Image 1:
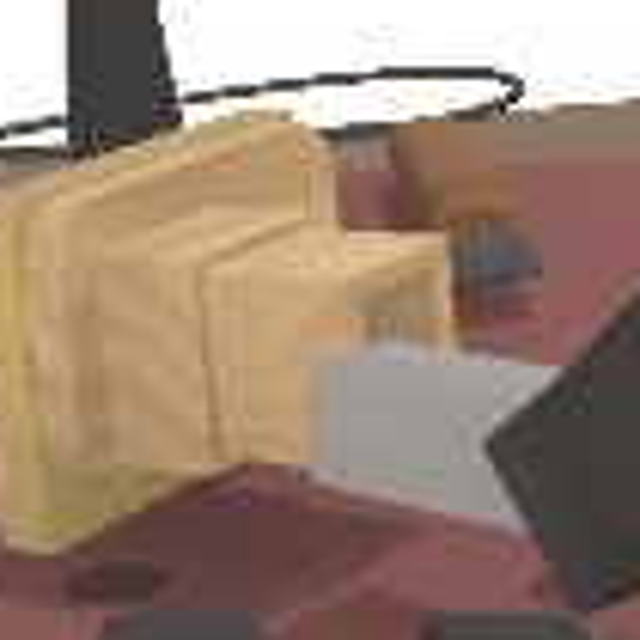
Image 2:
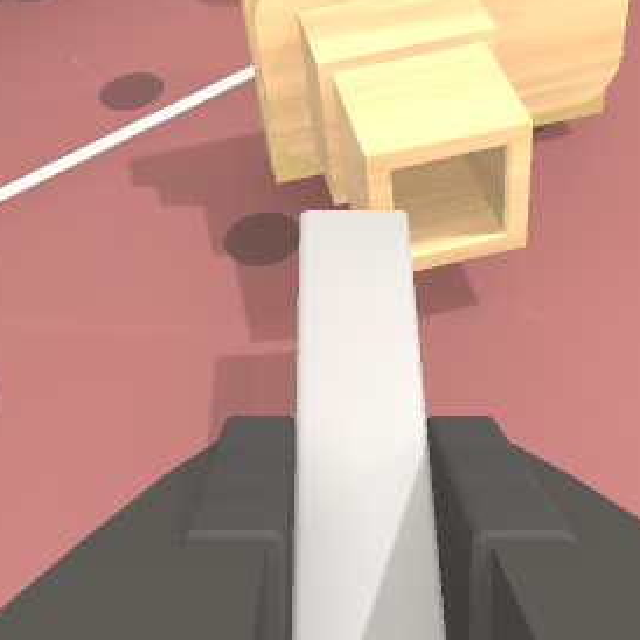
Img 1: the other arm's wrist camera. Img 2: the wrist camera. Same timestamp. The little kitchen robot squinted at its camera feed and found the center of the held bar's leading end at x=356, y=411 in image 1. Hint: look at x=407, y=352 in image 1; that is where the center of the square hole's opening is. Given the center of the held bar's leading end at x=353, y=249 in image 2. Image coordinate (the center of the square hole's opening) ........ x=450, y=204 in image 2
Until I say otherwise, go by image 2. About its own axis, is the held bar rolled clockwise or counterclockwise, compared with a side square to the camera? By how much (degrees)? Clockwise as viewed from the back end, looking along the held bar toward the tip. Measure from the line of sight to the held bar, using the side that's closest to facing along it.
Clockwise, 3°
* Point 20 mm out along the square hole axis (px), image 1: x=552, y=364
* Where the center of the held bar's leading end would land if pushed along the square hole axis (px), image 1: x=343, y=410
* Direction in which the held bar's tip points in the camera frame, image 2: [0.00, -0.72, 0.70]
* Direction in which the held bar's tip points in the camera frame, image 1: [-0.68, -0.12, 0.72]
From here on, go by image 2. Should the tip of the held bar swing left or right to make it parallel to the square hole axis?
Left
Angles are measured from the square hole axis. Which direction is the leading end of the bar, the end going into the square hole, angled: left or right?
right
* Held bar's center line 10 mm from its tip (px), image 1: x=418, y=424
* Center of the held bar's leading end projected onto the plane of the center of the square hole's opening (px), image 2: x=350, y=241
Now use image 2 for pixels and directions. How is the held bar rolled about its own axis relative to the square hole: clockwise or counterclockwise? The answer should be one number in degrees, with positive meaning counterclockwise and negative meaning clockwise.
-6
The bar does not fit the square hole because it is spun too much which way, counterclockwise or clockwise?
clockwise
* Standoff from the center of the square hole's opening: 2 mm
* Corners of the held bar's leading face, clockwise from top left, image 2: x=299, y=210, x=408, y=210, x=402, y=286, x=301, y=286
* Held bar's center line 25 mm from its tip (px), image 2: x=357, y=386
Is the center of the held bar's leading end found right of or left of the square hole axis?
Left
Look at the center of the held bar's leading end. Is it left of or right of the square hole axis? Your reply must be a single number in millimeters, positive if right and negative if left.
-15
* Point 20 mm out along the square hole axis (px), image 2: x=496, y=301
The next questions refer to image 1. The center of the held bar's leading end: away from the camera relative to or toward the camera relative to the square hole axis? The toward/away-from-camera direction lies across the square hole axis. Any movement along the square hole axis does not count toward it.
Toward
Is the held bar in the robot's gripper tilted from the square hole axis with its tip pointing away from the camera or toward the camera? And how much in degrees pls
Away, 11°
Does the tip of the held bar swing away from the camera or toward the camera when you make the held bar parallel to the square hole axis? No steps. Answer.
Toward
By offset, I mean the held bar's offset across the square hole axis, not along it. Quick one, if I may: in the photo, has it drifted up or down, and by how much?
Down, 8 mm
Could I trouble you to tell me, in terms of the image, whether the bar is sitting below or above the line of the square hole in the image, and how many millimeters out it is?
Below, 8 mm
